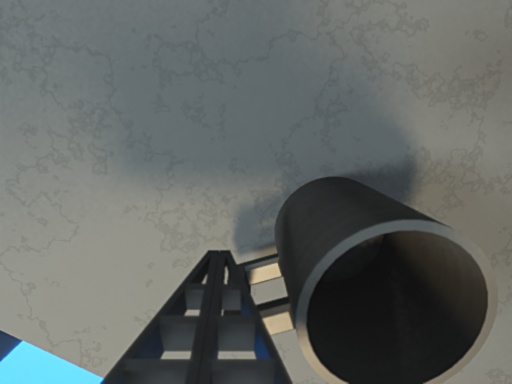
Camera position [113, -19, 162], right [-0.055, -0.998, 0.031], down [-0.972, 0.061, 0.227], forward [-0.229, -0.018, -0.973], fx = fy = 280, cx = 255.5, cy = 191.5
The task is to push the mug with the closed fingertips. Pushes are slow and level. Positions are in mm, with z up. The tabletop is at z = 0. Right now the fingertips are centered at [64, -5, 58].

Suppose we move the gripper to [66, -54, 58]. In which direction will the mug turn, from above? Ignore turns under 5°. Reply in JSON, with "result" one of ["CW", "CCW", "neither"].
{"result": "CW"}

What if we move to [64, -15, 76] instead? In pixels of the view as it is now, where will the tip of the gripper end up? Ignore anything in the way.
[243, 276]

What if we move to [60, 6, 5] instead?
[209, 220]

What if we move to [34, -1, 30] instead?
[221, 284]

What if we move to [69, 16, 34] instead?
[178, 224]
